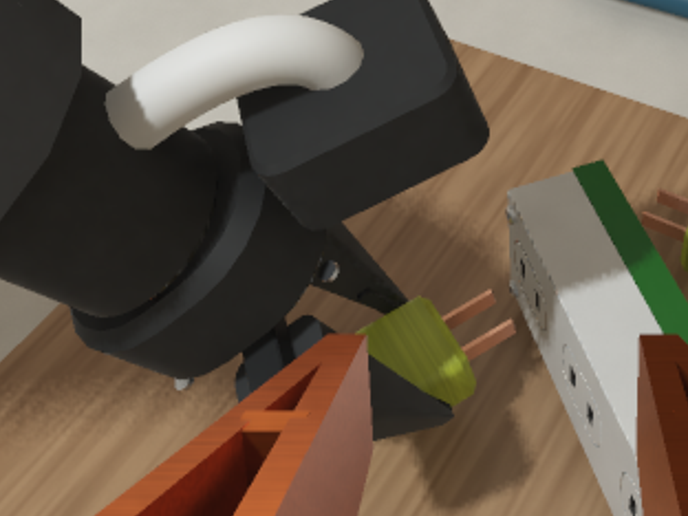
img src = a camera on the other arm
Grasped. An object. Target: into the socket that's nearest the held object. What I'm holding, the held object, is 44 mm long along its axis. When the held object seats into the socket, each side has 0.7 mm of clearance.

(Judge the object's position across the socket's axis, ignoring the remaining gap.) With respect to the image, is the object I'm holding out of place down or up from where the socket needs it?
down
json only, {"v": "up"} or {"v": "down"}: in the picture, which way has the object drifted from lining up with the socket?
{"v": "down"}
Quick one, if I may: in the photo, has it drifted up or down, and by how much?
Down, 4.8 mm
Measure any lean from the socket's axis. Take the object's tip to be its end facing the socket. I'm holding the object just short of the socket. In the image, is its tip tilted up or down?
Up
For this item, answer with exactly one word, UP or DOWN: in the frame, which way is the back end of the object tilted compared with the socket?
DOWN
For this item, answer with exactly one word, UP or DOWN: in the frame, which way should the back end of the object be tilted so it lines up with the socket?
UP
